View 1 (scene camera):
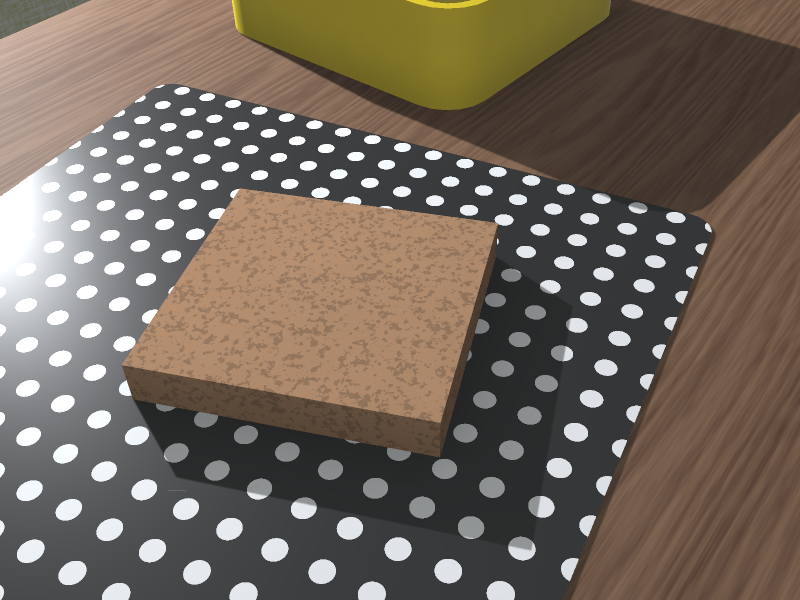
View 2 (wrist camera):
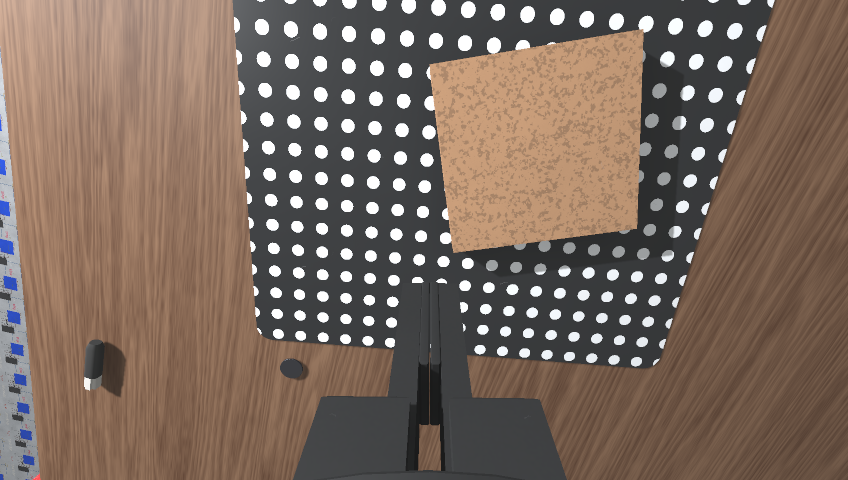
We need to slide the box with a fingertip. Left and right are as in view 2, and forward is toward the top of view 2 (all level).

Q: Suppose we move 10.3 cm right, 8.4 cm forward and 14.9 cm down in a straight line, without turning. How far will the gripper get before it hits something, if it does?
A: All the way
